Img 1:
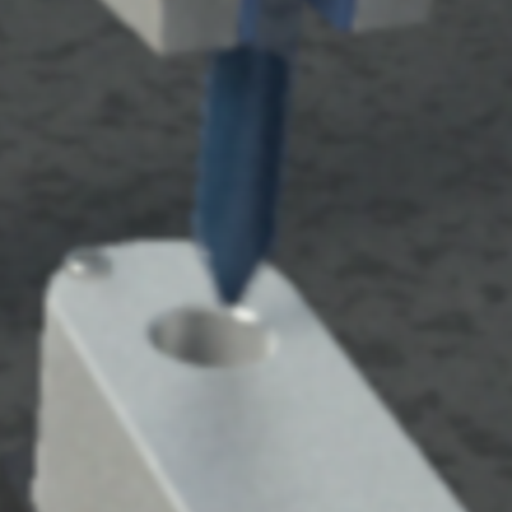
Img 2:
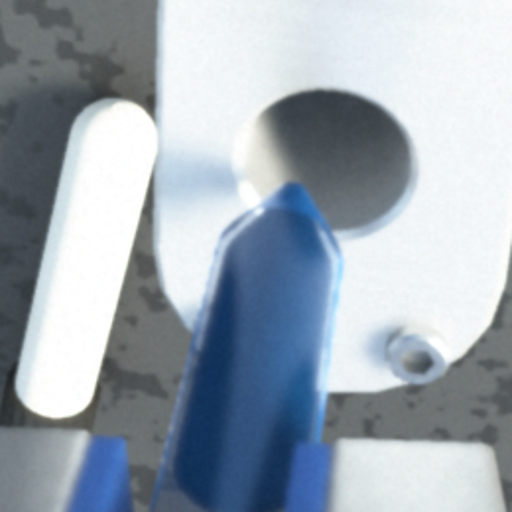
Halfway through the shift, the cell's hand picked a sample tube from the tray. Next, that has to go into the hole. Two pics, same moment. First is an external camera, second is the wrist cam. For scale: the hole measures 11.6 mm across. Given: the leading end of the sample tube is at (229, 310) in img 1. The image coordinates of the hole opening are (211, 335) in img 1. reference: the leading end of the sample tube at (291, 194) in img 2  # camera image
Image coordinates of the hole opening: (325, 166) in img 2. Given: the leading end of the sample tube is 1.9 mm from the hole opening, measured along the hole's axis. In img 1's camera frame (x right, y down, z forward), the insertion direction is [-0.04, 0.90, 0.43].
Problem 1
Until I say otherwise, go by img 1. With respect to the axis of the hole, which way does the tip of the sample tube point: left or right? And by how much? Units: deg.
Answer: 0°
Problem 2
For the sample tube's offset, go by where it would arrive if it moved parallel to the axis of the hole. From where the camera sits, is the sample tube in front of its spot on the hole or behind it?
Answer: behind
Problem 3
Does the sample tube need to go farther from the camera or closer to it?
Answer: Closer to the camera, by 1.9 mm.
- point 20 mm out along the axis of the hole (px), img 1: (228, 147)
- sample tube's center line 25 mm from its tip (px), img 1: (250, 73)
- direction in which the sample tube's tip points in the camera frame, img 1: [-0.04, 0.90, 0.43]
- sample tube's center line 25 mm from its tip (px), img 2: (240, 458)
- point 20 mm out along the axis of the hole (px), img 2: (293, 360)
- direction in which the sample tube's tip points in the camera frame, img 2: [0.07, -0.50, 0.86]
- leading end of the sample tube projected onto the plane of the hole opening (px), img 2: (295, 178)
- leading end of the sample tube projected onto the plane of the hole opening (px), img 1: (227, 327)
